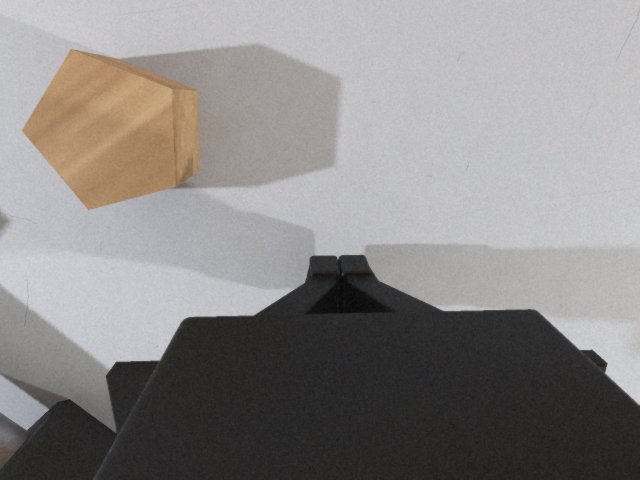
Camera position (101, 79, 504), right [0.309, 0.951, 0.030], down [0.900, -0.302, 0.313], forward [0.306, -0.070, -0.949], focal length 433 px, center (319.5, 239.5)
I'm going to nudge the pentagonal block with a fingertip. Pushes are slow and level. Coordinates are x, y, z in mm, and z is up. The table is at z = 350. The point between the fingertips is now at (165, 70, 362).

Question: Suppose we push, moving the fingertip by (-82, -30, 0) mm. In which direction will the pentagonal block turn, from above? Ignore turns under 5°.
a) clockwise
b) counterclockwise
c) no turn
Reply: b

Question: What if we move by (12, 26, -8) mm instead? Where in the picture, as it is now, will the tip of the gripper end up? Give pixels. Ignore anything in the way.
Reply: (412, 283)

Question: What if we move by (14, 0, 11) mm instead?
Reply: (352, 333)

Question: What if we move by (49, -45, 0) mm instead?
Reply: (267, 425)

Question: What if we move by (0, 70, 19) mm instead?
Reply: (559, 243)
